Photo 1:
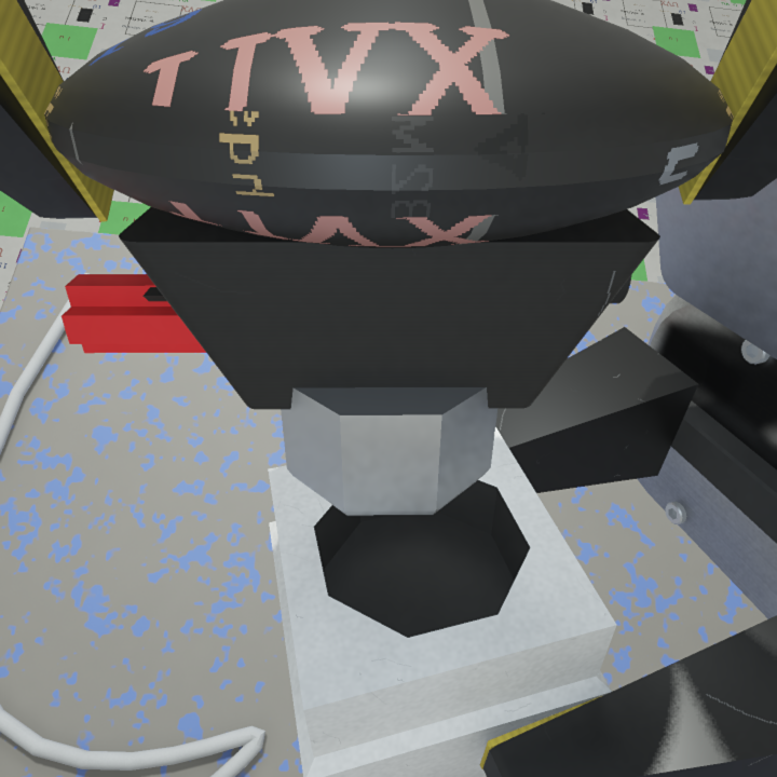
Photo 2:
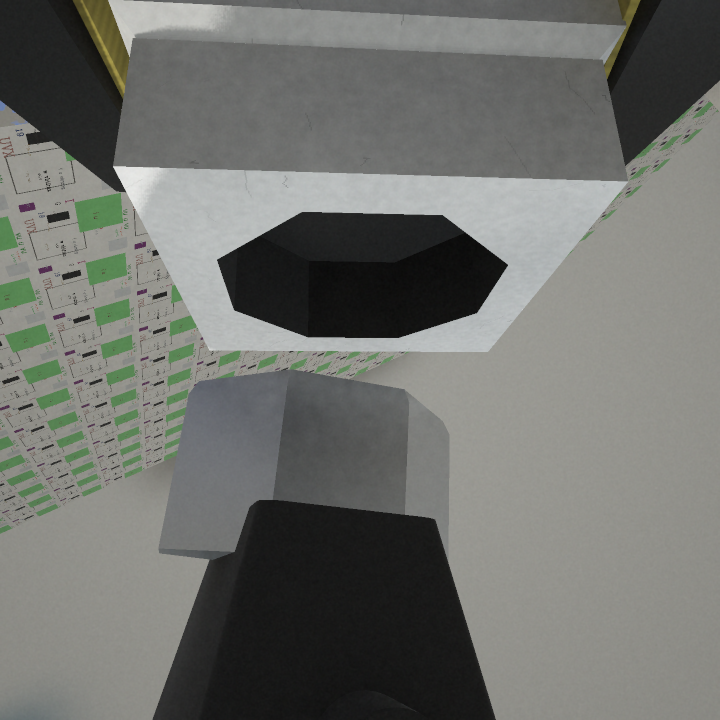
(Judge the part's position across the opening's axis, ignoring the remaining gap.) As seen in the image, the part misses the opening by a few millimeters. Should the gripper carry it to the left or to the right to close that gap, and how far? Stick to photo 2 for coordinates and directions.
To the right, 4.5 mm
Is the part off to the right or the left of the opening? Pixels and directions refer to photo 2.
It's off to the left.
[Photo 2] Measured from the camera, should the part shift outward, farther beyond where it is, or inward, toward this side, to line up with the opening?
Inward
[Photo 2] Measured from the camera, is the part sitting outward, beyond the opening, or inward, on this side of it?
Outward
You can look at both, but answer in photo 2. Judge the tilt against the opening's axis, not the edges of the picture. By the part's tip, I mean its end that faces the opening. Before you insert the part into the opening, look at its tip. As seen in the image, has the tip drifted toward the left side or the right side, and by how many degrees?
The right side, 5 degrees
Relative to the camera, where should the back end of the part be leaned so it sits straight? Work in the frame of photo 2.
Away from the camera
